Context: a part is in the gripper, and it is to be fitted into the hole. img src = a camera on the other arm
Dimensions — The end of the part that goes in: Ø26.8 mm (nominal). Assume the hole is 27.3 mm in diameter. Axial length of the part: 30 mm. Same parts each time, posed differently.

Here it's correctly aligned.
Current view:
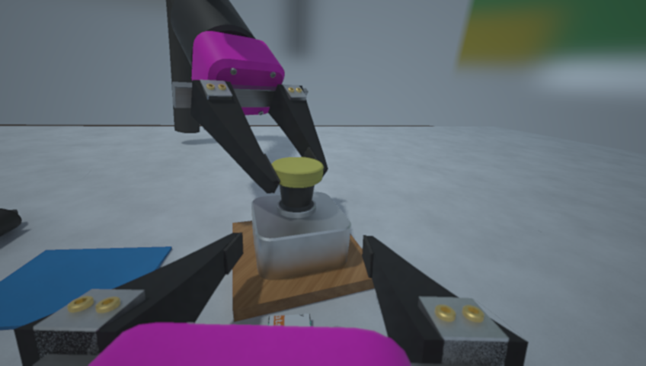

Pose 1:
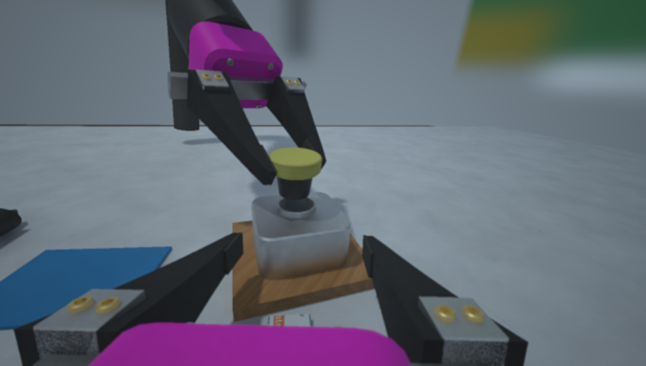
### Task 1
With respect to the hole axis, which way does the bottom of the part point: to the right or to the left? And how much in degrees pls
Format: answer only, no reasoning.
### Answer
1° left
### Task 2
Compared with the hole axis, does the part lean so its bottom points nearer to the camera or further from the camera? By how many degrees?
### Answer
3° further

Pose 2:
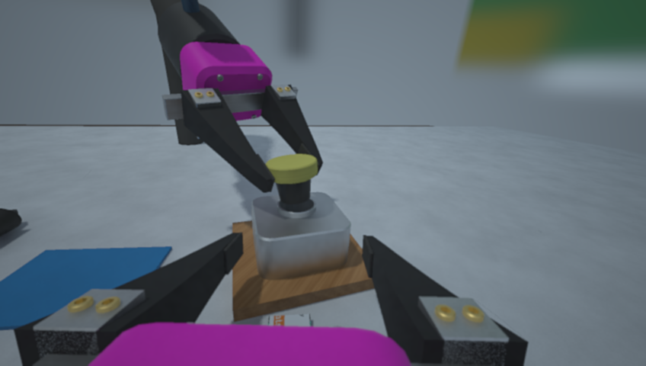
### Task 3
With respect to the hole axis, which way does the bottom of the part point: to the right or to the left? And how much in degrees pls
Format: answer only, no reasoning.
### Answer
7° right
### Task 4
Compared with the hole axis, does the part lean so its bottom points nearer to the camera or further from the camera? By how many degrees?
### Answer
1° nearer
